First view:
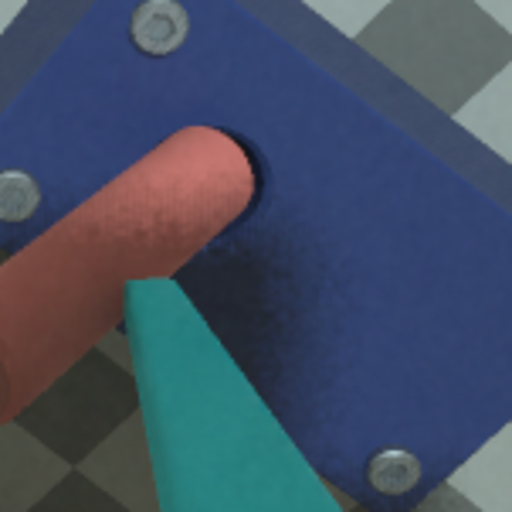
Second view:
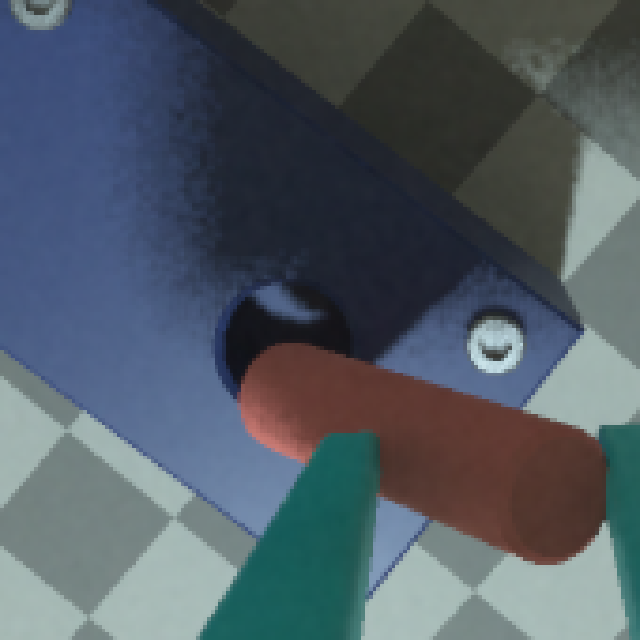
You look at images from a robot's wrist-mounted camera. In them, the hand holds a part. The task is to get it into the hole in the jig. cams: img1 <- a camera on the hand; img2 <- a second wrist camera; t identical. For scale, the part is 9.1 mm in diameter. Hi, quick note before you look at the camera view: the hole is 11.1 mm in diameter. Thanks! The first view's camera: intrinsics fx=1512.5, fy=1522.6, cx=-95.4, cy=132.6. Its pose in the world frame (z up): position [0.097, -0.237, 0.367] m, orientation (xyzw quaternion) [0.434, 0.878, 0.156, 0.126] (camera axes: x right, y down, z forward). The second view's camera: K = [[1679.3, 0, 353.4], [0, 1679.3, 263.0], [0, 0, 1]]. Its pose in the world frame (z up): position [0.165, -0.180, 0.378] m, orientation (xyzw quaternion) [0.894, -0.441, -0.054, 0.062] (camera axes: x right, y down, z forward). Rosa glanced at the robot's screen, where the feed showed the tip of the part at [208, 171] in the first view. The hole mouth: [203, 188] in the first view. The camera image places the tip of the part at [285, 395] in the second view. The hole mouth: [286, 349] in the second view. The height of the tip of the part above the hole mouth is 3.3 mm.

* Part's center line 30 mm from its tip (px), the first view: [30, 319]
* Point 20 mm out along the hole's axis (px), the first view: [227, 293]
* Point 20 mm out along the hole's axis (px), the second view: [264, 405]
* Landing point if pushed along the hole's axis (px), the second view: [288, 385]
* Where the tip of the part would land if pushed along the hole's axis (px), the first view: [204, 156]
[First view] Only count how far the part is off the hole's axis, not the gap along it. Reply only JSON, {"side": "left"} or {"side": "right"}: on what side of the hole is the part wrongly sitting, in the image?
{"side": "right"}
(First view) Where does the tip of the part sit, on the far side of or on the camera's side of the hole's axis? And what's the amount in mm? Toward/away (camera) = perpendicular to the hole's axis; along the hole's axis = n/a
Camera's side, 3.1 mm
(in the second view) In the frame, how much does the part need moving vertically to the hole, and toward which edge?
3.2 mm, toward the top edge
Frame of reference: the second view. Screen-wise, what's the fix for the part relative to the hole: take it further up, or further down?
Take it further up on the screen.
